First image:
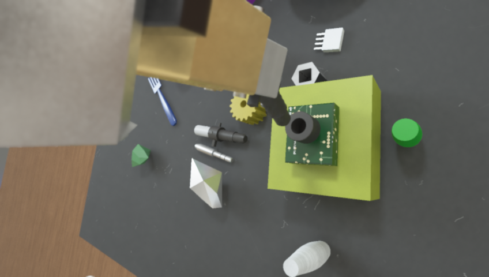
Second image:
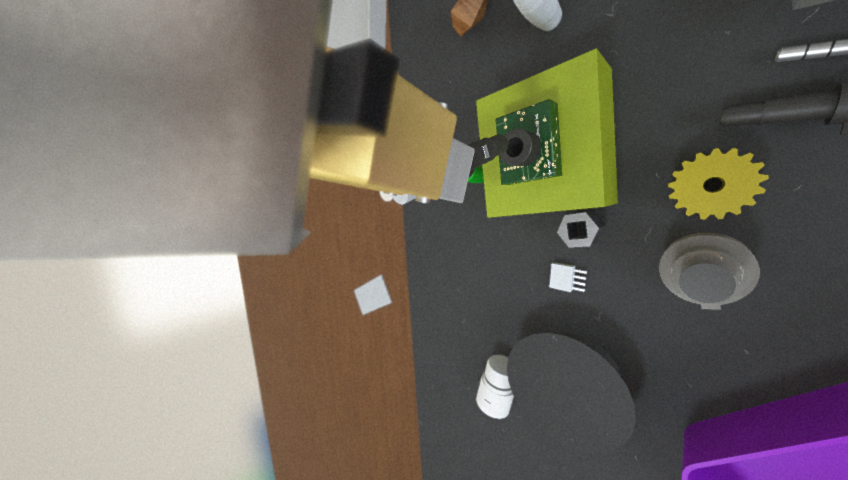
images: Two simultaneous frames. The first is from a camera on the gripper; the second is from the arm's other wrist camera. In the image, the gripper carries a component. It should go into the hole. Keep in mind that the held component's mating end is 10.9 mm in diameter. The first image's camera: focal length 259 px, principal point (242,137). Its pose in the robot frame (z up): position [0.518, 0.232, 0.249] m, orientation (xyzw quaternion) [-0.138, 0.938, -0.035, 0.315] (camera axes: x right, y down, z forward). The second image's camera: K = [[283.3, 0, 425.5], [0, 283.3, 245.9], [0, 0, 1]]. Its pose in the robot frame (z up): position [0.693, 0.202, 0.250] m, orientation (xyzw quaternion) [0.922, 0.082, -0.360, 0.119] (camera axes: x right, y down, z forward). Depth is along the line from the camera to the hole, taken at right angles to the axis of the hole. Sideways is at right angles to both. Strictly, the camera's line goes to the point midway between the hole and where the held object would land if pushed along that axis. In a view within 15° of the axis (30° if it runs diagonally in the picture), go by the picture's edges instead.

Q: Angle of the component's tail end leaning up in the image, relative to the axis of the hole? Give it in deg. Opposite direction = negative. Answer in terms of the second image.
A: -19
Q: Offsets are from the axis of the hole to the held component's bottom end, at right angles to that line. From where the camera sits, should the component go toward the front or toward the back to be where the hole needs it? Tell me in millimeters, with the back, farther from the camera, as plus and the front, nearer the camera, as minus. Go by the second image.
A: +1.7 mm
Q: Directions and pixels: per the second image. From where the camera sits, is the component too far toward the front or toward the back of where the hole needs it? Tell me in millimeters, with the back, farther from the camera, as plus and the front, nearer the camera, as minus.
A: -1.7 mm
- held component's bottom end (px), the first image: (284,121)
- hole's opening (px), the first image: (298,125)
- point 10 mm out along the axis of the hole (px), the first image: (292,123)
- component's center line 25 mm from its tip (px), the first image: (272,100)
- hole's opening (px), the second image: (514,147)
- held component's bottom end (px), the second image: (501,142)
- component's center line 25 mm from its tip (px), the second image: (475,154)
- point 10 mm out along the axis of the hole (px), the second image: (506,145)
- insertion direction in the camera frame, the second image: [0.68, -0.16, 0.71]
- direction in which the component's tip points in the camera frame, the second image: [0.71, -0.45, 0.55]
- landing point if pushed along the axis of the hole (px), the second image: (517,146)
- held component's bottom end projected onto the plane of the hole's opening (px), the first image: (295,126)
